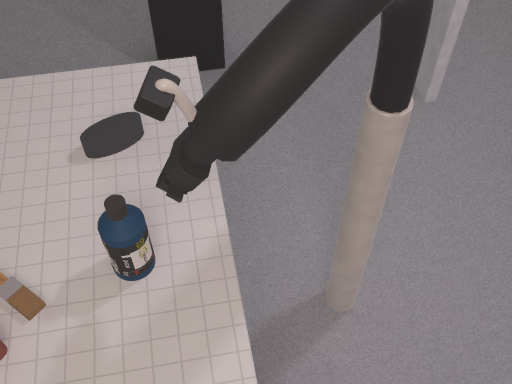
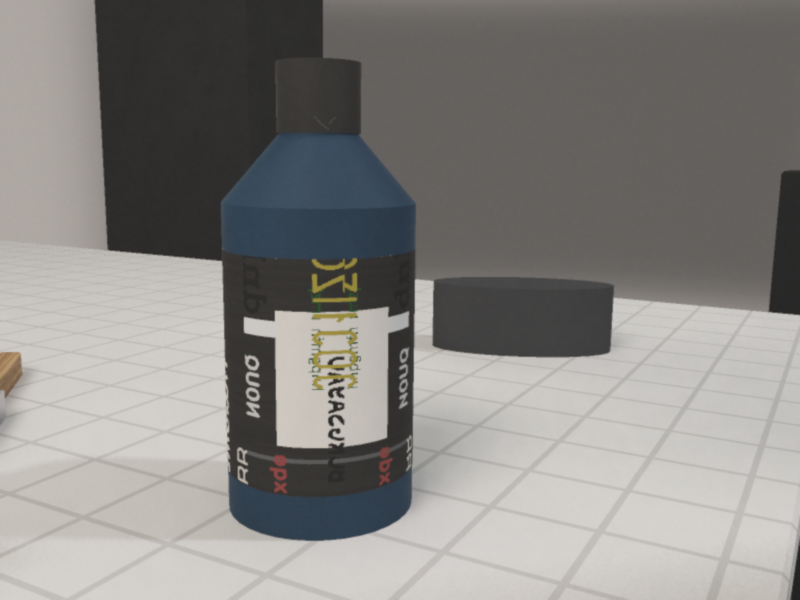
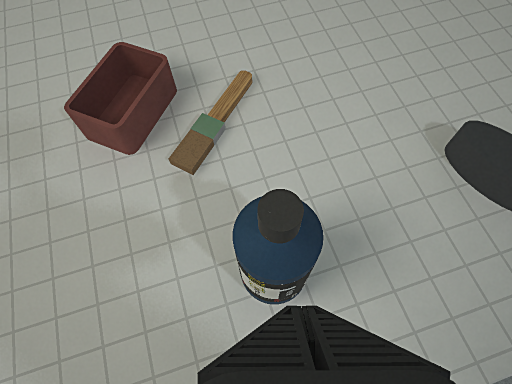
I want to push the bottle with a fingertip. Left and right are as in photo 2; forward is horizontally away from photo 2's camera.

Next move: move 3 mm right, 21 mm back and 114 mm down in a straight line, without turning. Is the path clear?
Yes.
